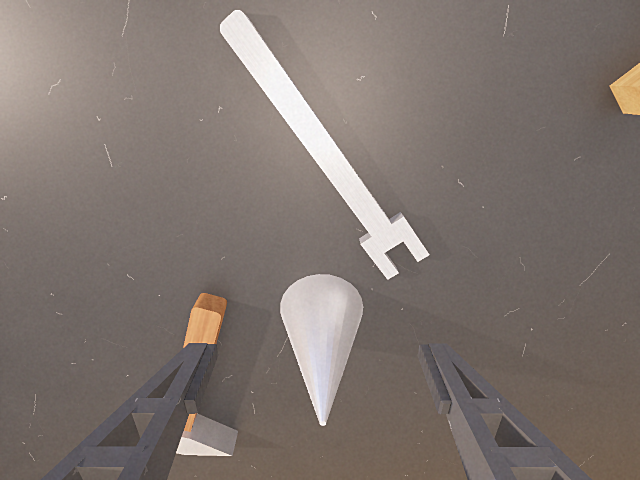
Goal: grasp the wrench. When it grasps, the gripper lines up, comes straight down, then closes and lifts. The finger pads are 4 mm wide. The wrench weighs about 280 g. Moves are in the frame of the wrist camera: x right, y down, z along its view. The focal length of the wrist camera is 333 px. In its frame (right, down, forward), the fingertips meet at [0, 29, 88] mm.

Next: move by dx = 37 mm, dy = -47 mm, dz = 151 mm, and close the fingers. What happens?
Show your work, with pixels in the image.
Open fingertips: [333, 215] and [407, 215]
Their height above the table: 4 mm
Way in: clear.
The fingers overlap it by 6 mm from their tips.
Width at the pads: 33 mm
Once gripped, the pads press on it about 30° from head-on.
Weight: about 280 g
Center of mass: [339, 171], 45 mm horizontally from the middle of where it's gripped
That's more twist than the pads can resist.
Answer: It swings in the fingers, since they grip too far from its center of mass.

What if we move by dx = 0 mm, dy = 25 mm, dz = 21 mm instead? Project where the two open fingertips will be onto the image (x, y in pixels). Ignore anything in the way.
[237, 403] and [399, 403]

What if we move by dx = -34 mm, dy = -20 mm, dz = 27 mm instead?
[142, 267] and [296, 267]
